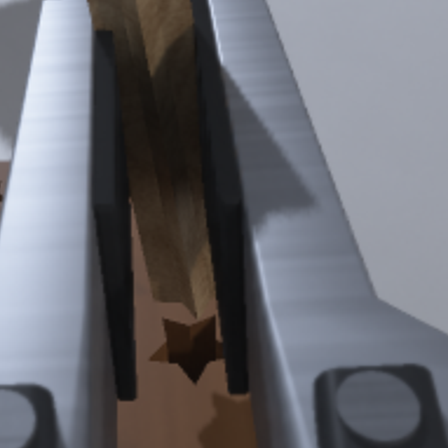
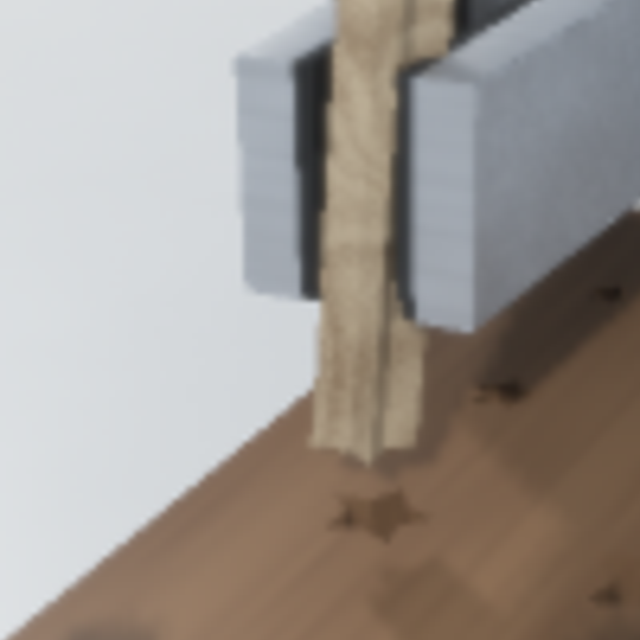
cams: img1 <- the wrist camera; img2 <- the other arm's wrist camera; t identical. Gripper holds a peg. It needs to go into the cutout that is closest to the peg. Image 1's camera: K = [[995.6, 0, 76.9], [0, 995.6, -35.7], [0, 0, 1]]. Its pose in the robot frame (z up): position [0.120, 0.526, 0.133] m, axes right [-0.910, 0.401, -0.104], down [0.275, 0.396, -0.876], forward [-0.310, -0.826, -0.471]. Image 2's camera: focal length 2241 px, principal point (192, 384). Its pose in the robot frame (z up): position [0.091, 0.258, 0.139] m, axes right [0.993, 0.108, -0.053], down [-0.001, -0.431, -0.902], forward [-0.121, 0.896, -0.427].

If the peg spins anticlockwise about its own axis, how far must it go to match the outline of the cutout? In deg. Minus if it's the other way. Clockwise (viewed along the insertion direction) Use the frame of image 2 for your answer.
0
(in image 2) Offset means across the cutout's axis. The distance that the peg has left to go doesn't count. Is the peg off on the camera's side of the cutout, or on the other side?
the camera's side
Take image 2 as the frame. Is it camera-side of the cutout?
Yes.
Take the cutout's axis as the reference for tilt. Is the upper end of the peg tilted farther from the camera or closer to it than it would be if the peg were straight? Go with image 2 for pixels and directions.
closer
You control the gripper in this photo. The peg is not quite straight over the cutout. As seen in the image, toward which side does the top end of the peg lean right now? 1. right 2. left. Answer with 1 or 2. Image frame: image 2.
1
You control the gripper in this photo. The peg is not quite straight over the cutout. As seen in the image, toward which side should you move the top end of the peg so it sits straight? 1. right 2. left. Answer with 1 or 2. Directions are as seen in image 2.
2
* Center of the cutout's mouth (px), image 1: (191, 346)
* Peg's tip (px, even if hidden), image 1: (195, 289)
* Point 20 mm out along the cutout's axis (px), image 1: (182, 222)
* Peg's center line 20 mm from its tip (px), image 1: (170, 160)
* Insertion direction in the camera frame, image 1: [0.10, 0.88, 0.47]
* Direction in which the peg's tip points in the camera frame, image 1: [0.19, 0.86, 0.47]
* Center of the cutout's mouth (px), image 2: (377, 514)
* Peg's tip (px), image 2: (360, 442)
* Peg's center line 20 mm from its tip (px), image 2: (374, 251)
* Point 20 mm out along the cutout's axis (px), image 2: (373, 326)
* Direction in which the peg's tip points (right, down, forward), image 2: [-0.03, 0.89, 0.46]
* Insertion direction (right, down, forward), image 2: [0.05, 0.90, 0.43]
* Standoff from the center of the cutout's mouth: 8.2 mm
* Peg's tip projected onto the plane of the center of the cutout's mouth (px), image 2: (362, 518)
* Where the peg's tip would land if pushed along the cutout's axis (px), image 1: (198, 337)
